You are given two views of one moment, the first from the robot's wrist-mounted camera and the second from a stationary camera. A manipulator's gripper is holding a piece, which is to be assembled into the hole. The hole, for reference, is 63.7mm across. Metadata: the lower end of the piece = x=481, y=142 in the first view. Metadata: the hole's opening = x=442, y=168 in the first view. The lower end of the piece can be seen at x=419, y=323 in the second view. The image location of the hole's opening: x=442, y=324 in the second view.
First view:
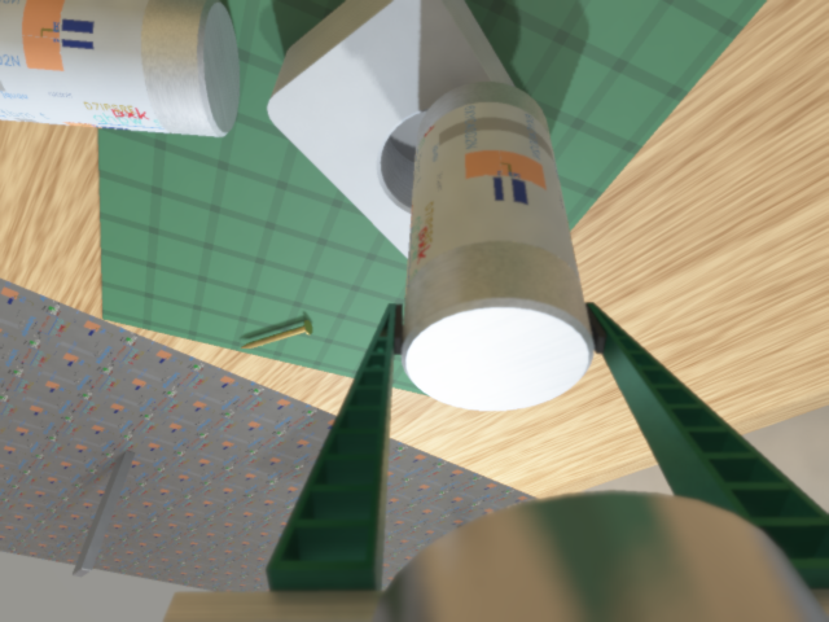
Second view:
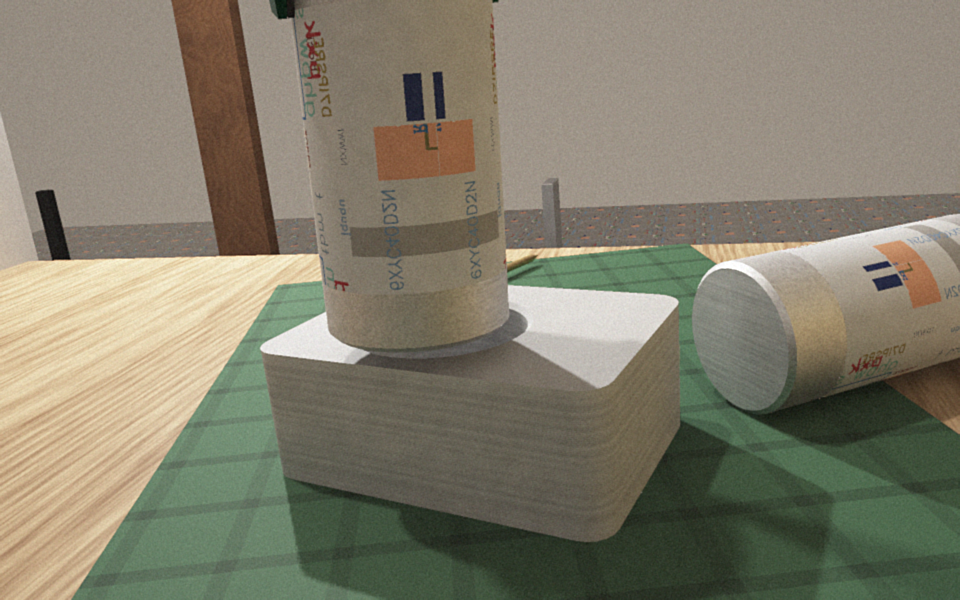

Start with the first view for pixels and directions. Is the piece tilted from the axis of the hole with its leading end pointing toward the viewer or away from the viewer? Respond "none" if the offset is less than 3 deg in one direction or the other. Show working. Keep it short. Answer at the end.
Leading end at x=481, y=142
50 mm back along its center line: x=486, y=212
If it were straight, that would be at x=490, y=211
The difference has a component of 0.5 px away from the viewer
At about 1.93 px/mm, that's 0.5 / 1.93 = 0.3 mm
Its rear end leans asin(0.3 / 50) = 0° that way
Answer: none
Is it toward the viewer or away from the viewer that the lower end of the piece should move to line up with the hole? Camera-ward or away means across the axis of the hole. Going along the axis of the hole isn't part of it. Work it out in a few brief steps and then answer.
The first view: leading end at x=481, y=142, hole at x=442, y=168
The second view: leading end at x=419, y=323, hole at x=442, y=324
Let g be the gap along the axis, d the offset away from the first view's camera, and s the offset to the right in the first view
s ≈ 19.7 mm
In the first view it looks -11.0 mm out along the axis: 0.57 g + 0.82 d - 0.05 s = -11.0
In the second view it looks 1.1 mm out along the axis: 0.95 g + 0.28 d - 0.16 s = 1.1
Solving: g = 10.2 mm, d = -19.3 mm
Answer: away
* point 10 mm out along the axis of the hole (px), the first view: x=443, y=180
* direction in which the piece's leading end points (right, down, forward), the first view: [0.04, -0.77, 0.64]
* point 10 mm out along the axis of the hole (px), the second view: x=439, y=298
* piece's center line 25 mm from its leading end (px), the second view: x=413, y=251
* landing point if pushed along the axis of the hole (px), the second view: x=423, y=351
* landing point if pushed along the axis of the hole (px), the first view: x=480, y=130
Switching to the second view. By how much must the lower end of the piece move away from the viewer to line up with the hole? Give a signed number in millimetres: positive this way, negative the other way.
26.4
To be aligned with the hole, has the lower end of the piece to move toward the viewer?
no
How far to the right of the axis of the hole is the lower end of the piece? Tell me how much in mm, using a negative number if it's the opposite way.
-7.9
